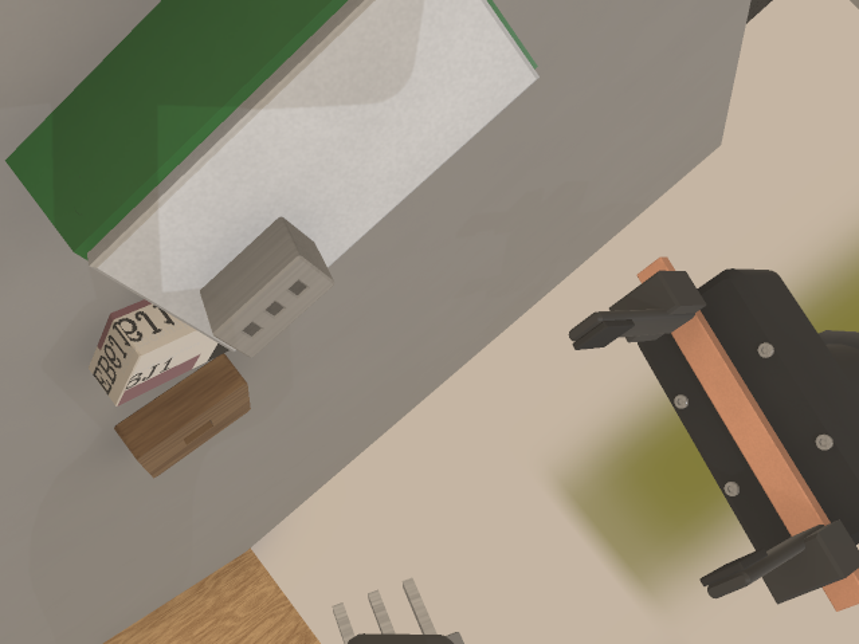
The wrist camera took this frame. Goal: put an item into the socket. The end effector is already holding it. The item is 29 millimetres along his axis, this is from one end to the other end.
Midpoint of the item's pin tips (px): (373, 594)
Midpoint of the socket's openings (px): (275, 309)
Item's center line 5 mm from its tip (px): (385, 625)
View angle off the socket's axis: 41 degrees
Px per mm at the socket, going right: 6.4
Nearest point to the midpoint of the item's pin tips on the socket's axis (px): (360, 518)
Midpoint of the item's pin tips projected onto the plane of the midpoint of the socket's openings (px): (292, 388)
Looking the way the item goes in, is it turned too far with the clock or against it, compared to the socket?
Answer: With it
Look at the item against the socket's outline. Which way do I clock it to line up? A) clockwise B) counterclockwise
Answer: B
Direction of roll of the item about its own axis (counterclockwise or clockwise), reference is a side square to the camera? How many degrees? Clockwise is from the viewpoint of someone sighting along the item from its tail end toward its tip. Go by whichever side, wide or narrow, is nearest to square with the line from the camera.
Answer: Clockwise, 9 degrees
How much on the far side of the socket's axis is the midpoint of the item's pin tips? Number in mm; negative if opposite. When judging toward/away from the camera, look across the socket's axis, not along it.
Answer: +18.2
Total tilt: 0 degrees
